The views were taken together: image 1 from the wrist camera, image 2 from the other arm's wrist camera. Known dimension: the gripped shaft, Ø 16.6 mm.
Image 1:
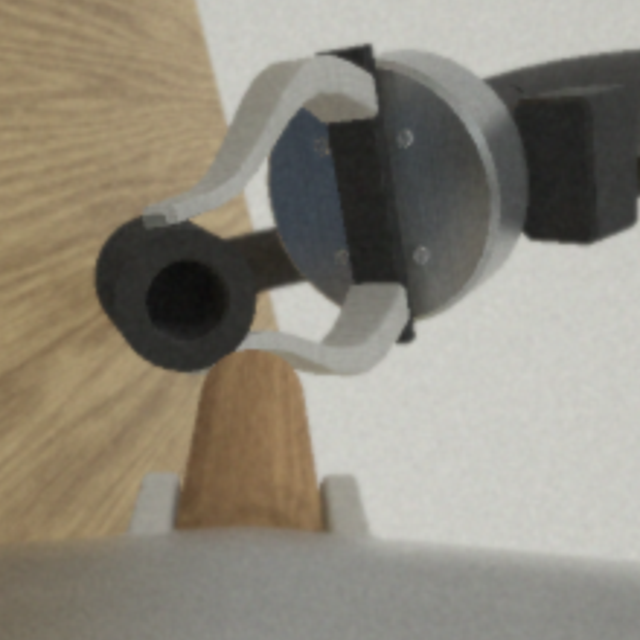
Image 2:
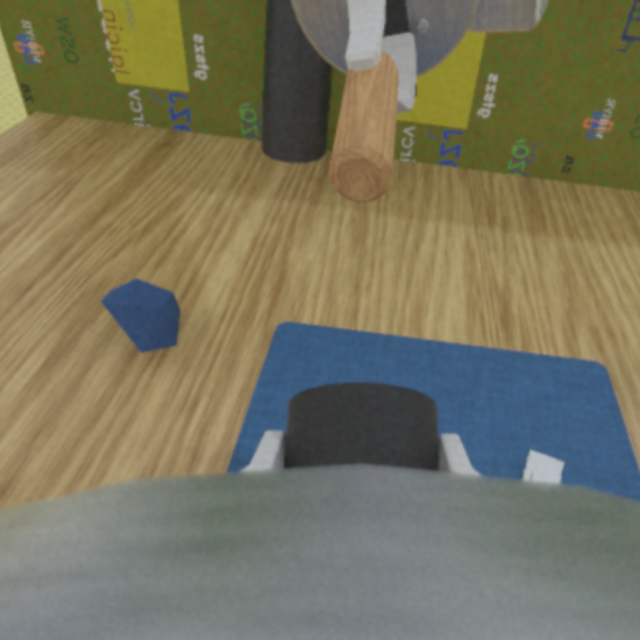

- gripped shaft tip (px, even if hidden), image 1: [252, 396]
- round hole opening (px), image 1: [187, 301]
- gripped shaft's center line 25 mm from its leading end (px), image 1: [251, 448]
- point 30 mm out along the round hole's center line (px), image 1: [221, 331]
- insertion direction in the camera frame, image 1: [-0.34, -0.28, 0.90]
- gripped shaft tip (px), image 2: [360, 179]
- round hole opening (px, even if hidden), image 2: [362, 409]
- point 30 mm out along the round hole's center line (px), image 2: [365, 287]
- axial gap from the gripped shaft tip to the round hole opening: 64.9 mm
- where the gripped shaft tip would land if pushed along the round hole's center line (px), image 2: [353, 415]
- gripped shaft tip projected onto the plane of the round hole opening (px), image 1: [170, 315]
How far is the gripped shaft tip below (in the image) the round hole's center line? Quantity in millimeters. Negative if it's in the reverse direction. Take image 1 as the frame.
2.8
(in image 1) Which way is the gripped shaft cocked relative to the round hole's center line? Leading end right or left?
right
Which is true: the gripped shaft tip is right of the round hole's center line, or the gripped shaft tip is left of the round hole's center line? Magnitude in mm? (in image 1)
4.0 mm left
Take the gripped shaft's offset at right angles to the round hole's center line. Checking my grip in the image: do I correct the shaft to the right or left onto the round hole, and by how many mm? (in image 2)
Right, 2.0 mm
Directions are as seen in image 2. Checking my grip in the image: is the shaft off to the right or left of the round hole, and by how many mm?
Left, 2.0 mm
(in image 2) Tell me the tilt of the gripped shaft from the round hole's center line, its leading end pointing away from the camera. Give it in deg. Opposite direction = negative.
-16.1
